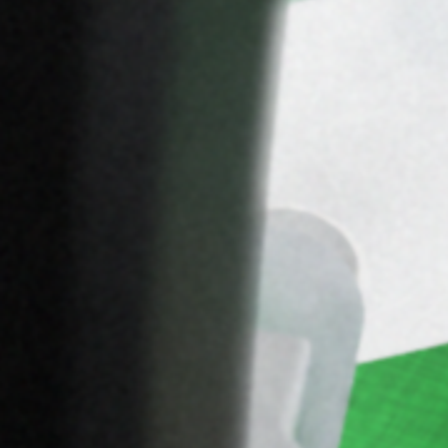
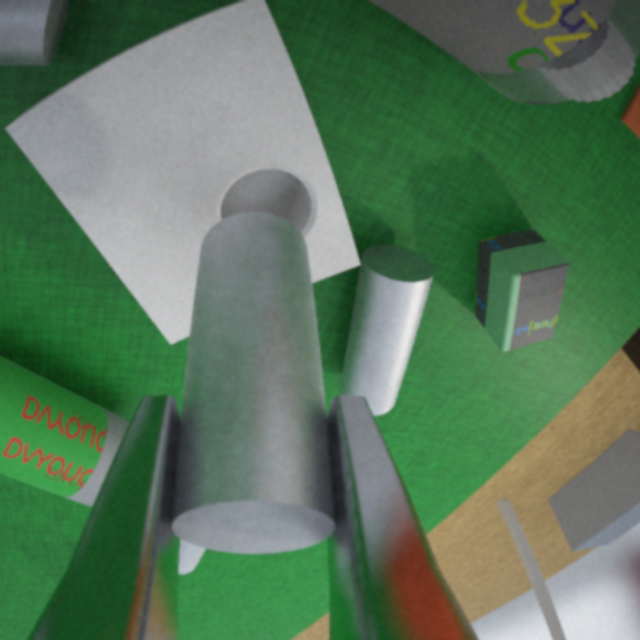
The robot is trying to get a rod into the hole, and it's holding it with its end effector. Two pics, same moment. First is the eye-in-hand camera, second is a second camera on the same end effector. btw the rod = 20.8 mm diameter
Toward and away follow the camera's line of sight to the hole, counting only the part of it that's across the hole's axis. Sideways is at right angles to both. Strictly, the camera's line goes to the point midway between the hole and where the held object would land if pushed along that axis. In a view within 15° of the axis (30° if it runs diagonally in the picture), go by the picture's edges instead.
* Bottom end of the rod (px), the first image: (277, 310)
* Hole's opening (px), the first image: (285, 278)
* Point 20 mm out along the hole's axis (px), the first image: (277, 360)
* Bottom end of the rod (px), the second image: (254, 255)
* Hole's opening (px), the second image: (267, 212)
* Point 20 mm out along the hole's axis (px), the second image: (288, 253)
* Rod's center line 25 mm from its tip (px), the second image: (253, 350)
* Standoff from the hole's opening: 19 mm
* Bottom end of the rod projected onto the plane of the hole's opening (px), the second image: (238, 216)
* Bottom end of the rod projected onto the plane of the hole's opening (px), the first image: (285, 237)
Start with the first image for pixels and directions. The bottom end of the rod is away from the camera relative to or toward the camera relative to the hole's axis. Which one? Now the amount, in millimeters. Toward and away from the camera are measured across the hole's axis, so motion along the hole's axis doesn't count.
Toward, 7 mm
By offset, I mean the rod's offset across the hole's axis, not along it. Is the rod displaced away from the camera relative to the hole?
No
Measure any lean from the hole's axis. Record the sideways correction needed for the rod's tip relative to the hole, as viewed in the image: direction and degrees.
Left, 8°
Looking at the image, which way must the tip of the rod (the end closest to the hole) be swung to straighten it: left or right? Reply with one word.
left
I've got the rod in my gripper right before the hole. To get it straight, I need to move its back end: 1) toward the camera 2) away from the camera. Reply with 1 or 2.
2
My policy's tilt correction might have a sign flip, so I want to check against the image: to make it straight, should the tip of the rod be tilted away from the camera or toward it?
The tip should be tilted toward the camera.
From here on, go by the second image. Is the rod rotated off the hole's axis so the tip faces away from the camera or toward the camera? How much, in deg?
Toward, 4°
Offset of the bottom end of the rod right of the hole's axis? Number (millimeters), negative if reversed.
-6
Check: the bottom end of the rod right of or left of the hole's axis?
Left
